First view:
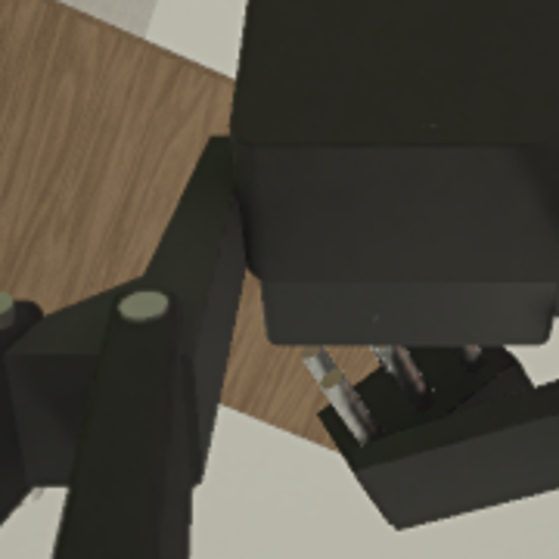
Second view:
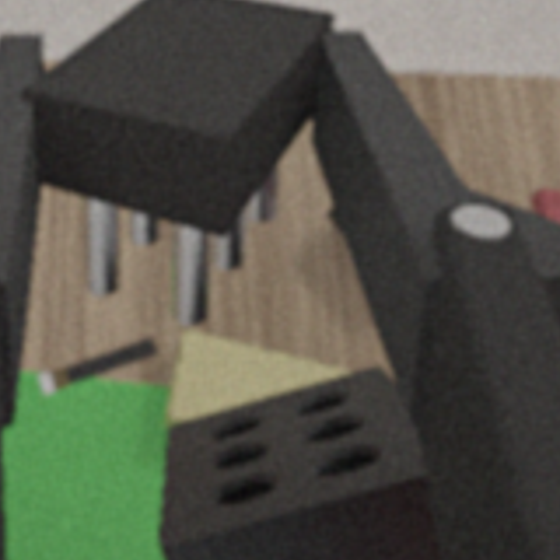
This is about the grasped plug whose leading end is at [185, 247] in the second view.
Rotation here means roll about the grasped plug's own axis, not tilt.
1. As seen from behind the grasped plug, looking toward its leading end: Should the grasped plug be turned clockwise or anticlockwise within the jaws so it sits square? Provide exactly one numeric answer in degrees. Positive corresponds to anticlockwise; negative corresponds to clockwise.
27.9
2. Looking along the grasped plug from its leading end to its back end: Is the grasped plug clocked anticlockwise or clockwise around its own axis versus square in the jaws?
anticlockwise
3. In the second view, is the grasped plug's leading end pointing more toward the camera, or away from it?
away
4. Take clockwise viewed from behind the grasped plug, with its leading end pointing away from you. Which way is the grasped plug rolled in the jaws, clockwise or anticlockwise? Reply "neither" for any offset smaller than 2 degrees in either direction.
clockwise
